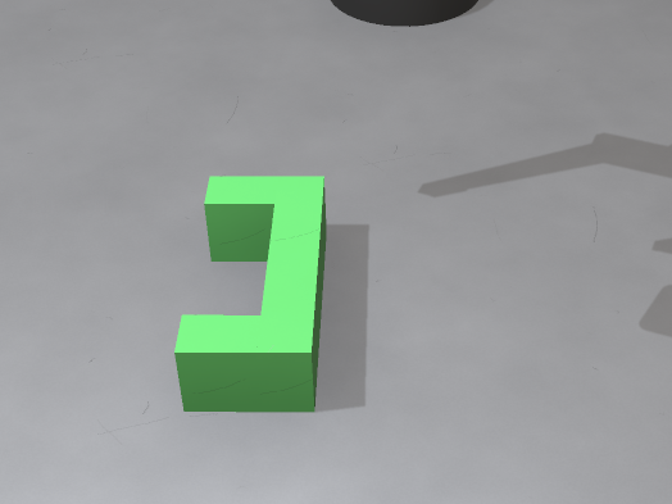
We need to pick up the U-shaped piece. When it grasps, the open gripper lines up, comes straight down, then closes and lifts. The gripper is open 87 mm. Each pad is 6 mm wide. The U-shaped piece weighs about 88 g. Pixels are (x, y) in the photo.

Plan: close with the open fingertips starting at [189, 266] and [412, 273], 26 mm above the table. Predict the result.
It's held firmly, and lifts cleanly.
